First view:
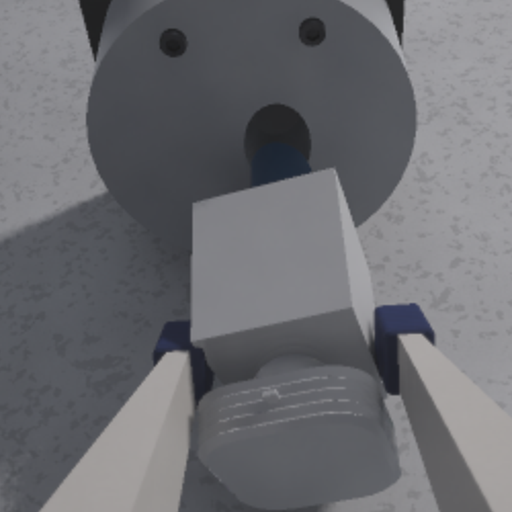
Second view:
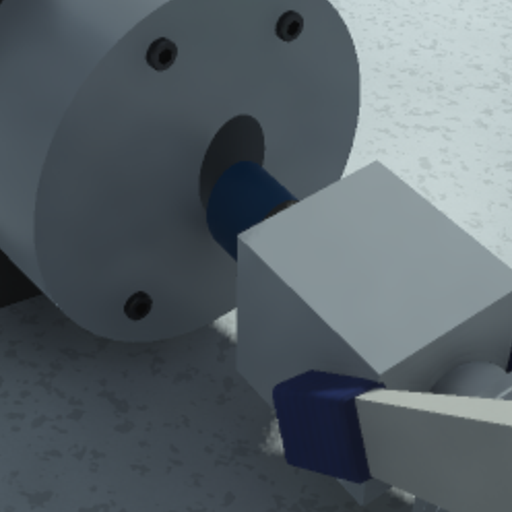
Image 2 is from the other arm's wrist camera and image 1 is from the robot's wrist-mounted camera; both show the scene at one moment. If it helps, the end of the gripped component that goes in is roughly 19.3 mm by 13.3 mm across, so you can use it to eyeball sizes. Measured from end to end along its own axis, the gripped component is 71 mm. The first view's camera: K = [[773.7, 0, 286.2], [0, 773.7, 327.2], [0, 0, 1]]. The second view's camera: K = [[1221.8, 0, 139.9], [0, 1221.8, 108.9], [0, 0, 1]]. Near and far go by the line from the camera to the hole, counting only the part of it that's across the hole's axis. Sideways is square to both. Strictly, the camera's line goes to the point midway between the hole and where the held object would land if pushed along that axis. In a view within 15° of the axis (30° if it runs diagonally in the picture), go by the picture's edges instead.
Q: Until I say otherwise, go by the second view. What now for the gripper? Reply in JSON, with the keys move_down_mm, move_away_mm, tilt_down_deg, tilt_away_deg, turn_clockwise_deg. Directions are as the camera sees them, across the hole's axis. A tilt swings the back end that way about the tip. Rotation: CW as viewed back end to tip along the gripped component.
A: {"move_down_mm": -4.5, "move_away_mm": -4.5, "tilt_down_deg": -6, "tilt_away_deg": -5, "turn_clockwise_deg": 14}
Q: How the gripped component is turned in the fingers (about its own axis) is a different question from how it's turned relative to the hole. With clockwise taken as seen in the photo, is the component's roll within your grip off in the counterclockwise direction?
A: Yes
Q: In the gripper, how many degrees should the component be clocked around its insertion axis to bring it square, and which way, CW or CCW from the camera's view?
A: 14° CW
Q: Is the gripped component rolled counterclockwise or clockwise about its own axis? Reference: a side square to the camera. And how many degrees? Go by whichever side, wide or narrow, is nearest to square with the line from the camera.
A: 31° clockwise
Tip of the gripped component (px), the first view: (281, 172)
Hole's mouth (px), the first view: (277, 145)
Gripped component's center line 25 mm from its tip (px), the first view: (288, 260)
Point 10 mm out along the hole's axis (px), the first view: (279, 173)
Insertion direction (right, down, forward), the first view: [-0.05, -0.75, 0.66]
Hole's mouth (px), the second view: (232, 167)
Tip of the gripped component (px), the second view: (235, 201)
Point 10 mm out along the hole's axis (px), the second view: (269, 193)
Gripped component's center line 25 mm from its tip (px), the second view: (327, 288)
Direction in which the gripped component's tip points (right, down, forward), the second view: [-0.55, -0.52, 0.65]
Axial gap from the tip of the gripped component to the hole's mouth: 1.3 mm
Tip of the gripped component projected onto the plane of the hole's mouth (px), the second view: (230, 197)
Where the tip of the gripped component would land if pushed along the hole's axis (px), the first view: (281, 169)
